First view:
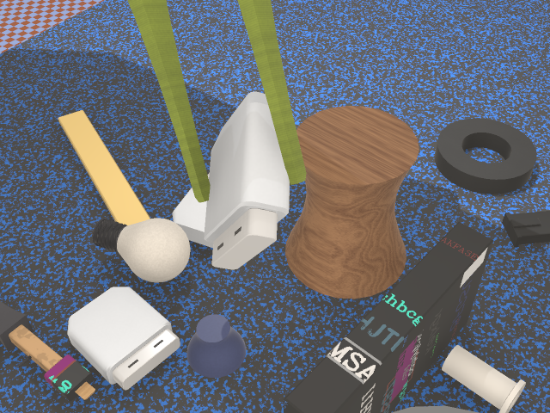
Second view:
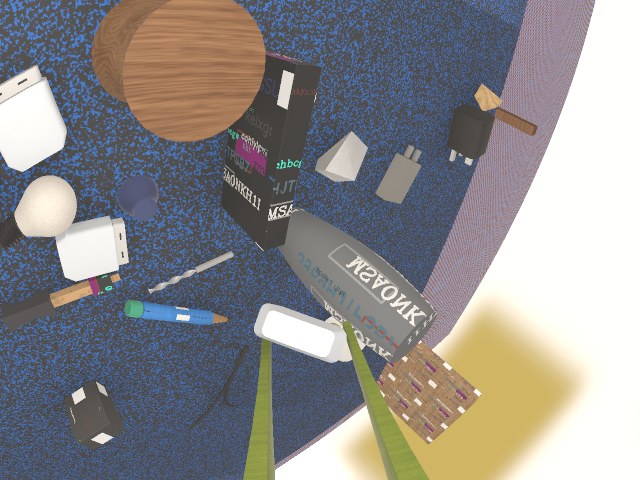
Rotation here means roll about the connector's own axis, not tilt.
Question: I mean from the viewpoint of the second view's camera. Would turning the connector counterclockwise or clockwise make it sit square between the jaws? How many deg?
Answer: counterclockwise, 28°
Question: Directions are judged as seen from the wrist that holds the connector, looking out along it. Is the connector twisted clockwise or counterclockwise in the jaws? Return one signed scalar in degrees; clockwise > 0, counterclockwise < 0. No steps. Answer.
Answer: 28
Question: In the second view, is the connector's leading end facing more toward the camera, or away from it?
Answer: away
